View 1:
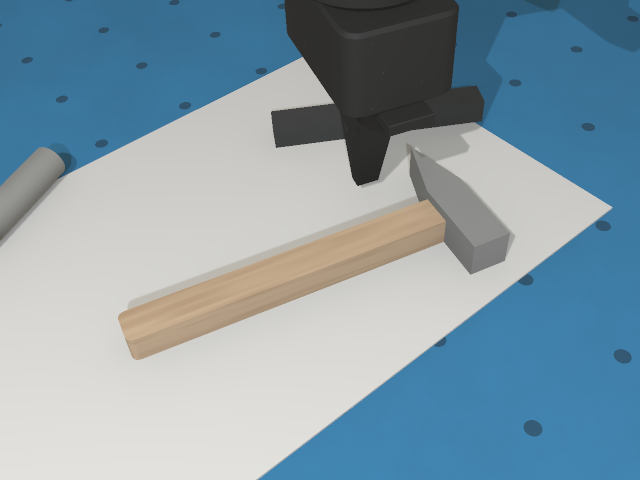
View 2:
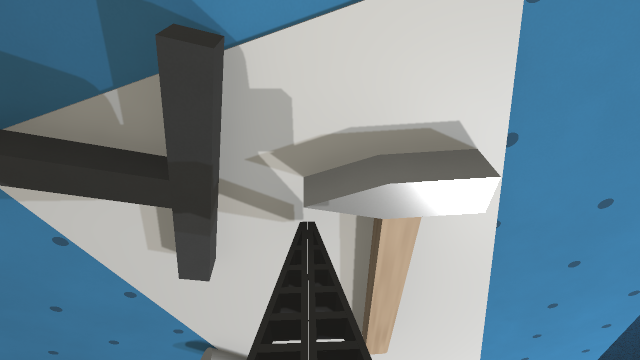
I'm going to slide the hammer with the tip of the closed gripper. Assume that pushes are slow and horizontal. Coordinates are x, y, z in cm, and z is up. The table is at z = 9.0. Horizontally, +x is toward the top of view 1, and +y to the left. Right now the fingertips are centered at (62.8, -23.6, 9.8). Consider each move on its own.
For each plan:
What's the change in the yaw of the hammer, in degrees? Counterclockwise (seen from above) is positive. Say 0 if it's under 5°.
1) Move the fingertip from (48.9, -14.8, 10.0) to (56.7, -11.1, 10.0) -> -20
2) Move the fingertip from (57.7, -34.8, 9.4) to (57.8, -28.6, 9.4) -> -18
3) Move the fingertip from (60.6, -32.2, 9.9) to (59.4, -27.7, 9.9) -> 0
